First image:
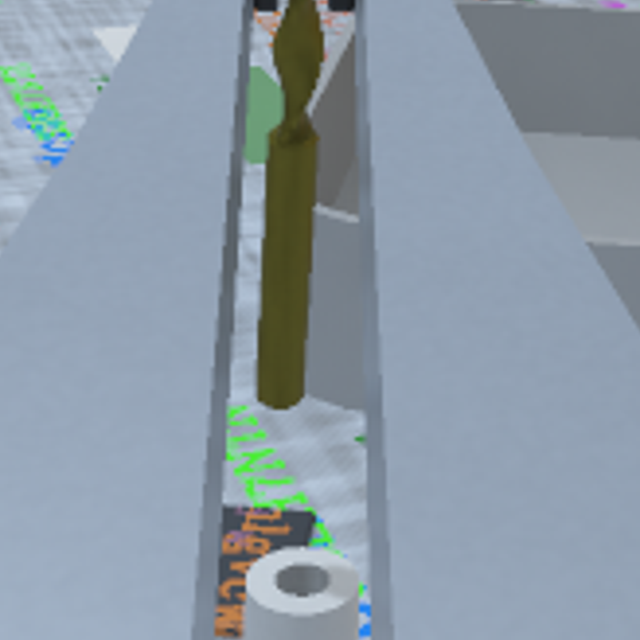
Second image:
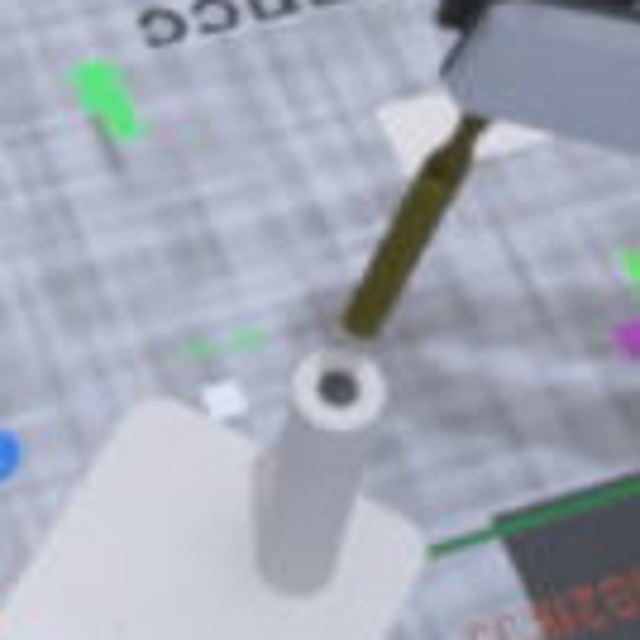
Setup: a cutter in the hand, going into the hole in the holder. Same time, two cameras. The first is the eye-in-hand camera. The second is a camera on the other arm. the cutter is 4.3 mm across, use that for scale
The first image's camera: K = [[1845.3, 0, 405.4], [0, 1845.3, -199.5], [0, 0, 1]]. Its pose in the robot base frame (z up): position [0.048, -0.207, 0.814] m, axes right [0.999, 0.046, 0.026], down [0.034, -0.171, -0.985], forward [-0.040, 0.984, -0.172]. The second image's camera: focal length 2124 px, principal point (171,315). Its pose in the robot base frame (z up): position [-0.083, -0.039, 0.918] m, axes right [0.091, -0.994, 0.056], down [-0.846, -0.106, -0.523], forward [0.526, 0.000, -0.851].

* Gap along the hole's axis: 17.4 mm
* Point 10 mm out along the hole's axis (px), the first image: (304,476)
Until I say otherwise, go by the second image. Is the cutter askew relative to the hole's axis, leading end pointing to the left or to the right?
Left
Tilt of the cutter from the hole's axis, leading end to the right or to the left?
Left
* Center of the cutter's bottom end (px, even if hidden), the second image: (359,324)
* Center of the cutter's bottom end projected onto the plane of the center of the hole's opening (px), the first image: (276,579)
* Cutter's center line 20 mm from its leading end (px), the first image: (290,197)
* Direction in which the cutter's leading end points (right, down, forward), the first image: [-0.07, 0.94, 0.33]
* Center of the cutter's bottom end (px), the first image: (279,397)
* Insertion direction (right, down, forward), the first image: [-0.03, 0.98, 0.17]
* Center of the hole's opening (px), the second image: (338,389)
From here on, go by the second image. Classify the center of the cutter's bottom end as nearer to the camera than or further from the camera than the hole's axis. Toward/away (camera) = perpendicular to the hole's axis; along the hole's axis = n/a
Nearer
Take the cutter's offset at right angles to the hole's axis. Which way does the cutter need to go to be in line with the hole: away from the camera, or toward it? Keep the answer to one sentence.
It needs to go away from the camera.
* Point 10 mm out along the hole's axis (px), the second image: (350,342)
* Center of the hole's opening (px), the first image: (302,579)
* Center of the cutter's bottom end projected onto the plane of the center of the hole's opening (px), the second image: (338,407)
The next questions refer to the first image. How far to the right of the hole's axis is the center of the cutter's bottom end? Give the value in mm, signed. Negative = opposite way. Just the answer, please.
-2.3
